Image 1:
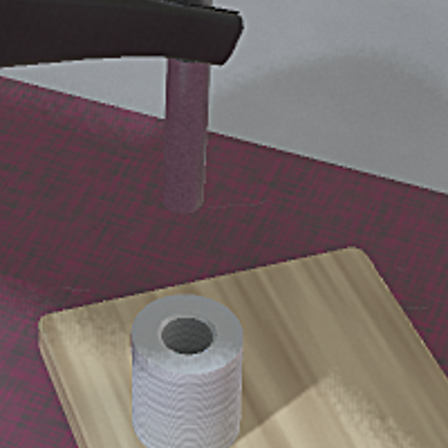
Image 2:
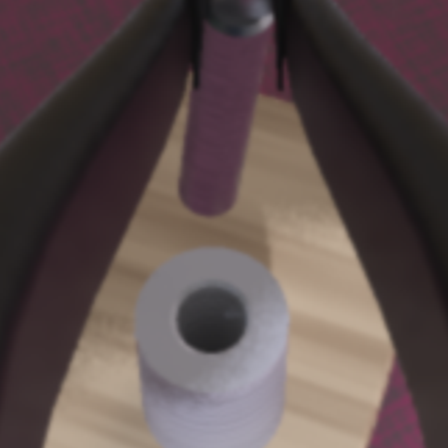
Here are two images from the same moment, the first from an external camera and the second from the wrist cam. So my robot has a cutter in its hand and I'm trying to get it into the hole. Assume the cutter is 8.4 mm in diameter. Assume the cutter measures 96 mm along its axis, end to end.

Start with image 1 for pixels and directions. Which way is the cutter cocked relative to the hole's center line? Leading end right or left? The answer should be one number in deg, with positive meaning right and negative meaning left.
-1
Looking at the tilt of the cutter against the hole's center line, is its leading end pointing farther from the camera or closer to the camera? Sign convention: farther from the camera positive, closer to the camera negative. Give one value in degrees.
+6
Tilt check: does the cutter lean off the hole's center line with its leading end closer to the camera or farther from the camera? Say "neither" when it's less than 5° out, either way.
Farther
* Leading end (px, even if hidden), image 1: (182, 201)
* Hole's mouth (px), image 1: (187, 333)
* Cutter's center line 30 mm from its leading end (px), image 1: (187, 95)
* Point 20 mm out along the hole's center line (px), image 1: (188, 265)
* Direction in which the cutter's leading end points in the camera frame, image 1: [0.06, 0.77, 0.64]
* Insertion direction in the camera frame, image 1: [0.07, 0.83, 0.55]
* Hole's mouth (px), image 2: (211, 317)
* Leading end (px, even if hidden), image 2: (208, 191)
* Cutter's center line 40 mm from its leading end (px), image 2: (235, 19)
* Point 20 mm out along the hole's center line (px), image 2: (209, 250)
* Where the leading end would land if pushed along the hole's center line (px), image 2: (211, 328)
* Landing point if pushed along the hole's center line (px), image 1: (180, 337)
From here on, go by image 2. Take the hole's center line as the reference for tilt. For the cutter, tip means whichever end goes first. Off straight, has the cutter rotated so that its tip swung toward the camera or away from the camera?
Away from the camera
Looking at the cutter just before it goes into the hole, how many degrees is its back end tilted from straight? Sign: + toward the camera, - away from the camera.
+3°
